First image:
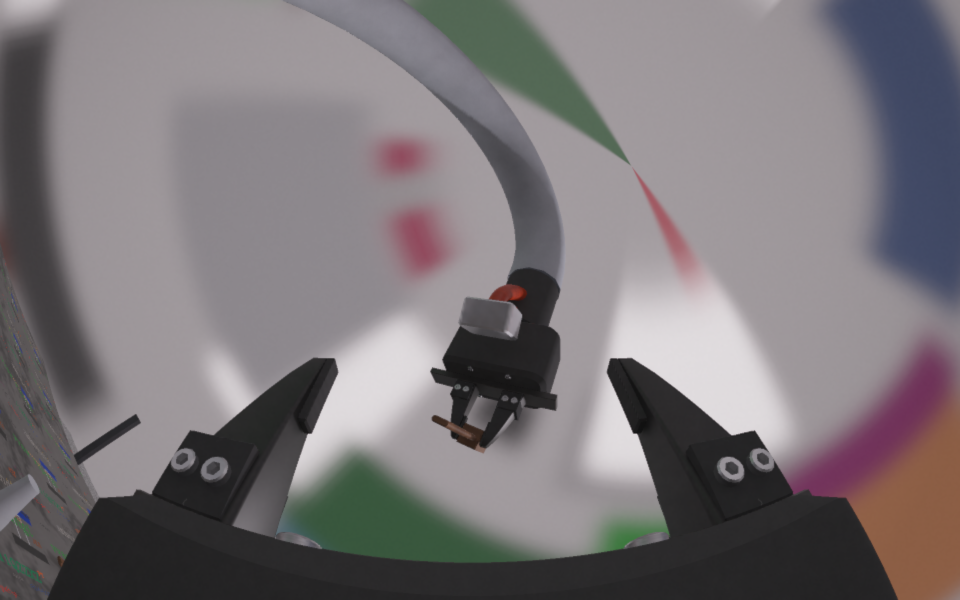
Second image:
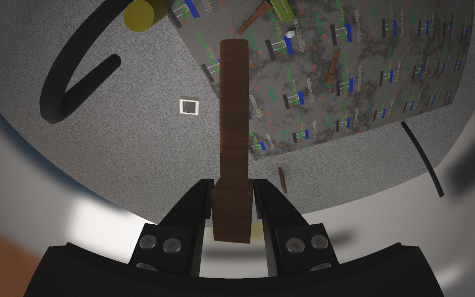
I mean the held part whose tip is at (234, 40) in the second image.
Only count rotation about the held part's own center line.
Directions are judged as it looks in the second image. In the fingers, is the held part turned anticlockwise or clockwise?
Anticlockwise
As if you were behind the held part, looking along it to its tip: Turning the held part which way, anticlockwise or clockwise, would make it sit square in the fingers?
Clockwise
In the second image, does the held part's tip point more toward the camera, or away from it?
Away
